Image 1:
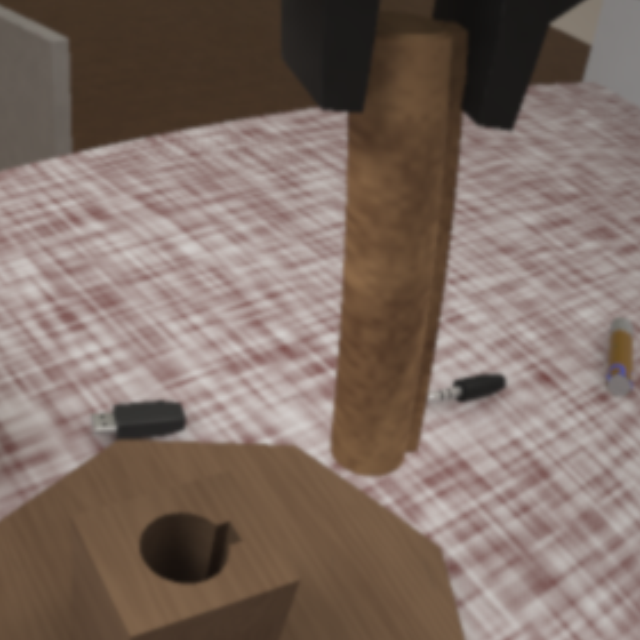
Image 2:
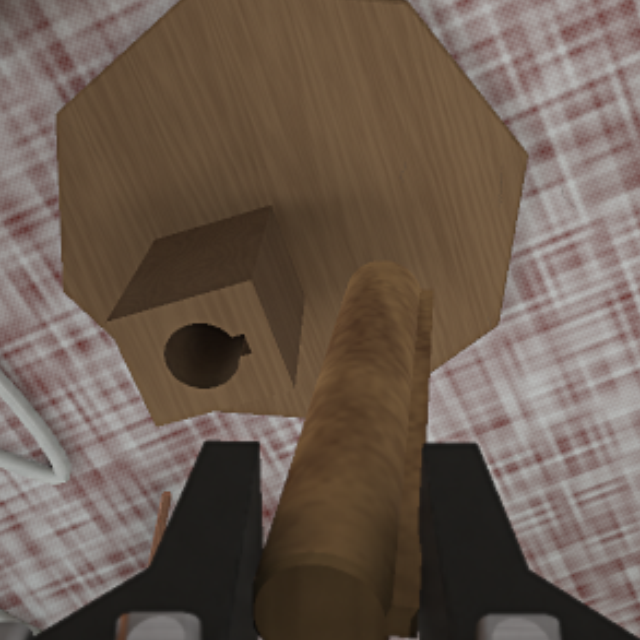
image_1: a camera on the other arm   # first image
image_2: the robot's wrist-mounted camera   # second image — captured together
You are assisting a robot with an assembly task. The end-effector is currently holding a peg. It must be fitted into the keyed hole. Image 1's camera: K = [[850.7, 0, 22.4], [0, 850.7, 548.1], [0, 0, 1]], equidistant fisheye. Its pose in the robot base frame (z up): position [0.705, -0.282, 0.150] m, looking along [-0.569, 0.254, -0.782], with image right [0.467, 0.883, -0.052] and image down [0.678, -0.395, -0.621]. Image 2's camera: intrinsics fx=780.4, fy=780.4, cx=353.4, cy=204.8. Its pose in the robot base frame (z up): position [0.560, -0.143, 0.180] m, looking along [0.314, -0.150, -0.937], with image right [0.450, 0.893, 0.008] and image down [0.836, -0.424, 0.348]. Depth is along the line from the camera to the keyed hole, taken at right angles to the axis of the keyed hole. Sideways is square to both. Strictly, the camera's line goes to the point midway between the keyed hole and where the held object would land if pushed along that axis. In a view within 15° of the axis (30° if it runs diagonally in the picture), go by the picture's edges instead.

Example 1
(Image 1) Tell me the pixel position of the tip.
(367, 452)
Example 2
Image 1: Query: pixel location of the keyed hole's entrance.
(184, 547)
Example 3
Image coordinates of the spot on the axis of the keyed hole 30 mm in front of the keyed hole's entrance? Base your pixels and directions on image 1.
(201, 431)
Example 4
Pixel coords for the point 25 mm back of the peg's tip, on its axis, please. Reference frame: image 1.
(379, 354)
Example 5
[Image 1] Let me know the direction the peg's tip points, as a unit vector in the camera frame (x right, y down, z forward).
[0.18, 0.66, 0.73]
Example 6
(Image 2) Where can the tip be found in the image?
(384, 294)
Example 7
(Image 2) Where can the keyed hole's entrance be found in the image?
(202, 356)
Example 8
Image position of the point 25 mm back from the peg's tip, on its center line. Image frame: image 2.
(373, 348)
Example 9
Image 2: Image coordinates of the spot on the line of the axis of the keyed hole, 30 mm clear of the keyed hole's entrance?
(174, 439)
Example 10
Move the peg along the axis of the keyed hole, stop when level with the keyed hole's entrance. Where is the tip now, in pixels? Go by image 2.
(382, 283)
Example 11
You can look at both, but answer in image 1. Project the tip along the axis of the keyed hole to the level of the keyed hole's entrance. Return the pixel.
(361, 469)
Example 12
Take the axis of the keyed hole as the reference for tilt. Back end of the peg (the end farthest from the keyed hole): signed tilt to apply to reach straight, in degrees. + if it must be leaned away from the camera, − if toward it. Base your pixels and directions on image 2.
2°
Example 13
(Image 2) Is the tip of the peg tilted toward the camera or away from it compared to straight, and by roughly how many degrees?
Away from the camera, 2°
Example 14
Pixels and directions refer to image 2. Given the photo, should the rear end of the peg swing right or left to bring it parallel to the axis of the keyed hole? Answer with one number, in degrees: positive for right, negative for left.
8
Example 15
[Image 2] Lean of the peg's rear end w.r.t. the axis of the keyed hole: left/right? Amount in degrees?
8 degrees left
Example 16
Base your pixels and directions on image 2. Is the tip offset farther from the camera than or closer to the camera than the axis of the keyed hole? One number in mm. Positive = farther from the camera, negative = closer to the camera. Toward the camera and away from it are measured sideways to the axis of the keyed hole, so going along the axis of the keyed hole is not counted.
-24.2
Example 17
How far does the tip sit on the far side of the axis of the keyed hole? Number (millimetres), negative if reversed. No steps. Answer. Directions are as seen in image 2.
-24.2
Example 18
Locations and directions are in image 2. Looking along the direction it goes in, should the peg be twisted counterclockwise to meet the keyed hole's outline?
Yes.
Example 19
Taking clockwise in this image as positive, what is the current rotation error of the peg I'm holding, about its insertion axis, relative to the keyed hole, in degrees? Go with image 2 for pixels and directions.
+18°
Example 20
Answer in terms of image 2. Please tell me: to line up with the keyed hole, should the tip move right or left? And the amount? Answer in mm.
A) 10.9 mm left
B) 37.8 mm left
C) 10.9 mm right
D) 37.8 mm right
B
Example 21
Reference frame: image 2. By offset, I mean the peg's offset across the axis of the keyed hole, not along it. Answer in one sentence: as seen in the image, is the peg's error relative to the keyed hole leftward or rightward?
Its error is rightward.
